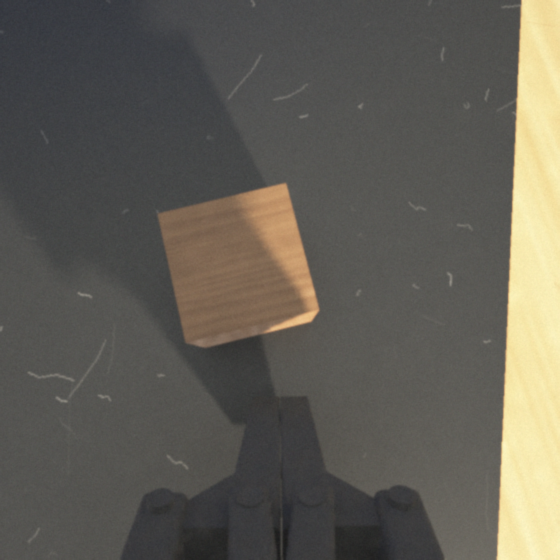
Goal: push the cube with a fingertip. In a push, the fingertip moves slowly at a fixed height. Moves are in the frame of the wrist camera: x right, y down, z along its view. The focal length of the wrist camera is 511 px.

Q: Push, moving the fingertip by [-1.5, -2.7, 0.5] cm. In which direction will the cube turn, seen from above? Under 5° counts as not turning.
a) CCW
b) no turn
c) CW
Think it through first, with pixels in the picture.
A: The push goes from [280, 436] to [219, 324].
In the picture, it goes mostly up.
The center of mass is at [241, 272].
The push's line passes left of the center of mass.
Pushing up, left of the center of mass, turns it clockwise.
Answer: c
